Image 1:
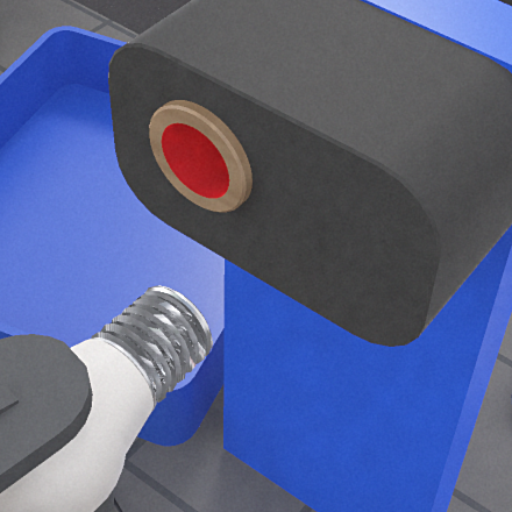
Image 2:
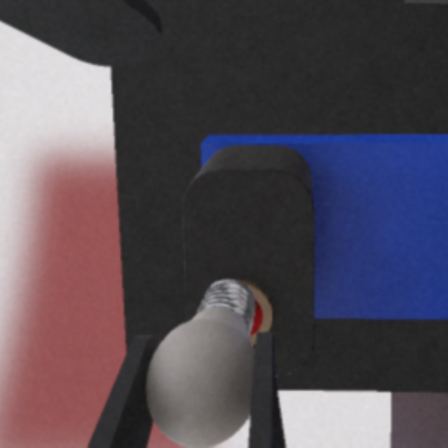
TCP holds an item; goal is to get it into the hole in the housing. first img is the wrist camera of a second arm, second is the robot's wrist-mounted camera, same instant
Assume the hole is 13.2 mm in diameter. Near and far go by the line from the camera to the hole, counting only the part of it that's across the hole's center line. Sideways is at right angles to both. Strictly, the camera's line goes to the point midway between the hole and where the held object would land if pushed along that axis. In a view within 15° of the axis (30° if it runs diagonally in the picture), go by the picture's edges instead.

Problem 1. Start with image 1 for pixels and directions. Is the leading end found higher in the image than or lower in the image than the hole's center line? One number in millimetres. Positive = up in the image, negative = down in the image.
-15.3
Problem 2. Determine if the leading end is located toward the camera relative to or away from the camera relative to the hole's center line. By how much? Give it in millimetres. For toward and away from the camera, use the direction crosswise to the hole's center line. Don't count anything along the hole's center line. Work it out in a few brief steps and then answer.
Image 1: leading end at (179, 320), hole at (194, 161)
Image 2: leading end at (229, 303), hole at (239, 315)
Let g be the gap along the axis, d the offset away from image 1's camera, and s the offset downward in image 1
s ≈ 15.3 mm
In image 1 it looks 14.6 mm out along the axis: 0.83 g + 0.56 d - 0.03 s = 14.6
In image 2 it looks -2.7 mm across the axis (right is positive): 0.95 d + 0.33 s = -2.7
Solving: g = 23.6 mm, d = -8.2 mm
Final answer: Toward, 8.2 mm
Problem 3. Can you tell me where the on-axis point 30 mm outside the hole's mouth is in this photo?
(48, 279)
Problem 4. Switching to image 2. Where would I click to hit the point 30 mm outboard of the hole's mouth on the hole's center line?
(221, 395)
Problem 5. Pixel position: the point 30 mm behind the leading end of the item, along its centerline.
(196, 402)
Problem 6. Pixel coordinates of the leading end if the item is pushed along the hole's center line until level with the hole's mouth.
(242, 255)
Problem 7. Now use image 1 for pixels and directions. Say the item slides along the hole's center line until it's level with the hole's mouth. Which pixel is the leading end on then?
(287, 219)
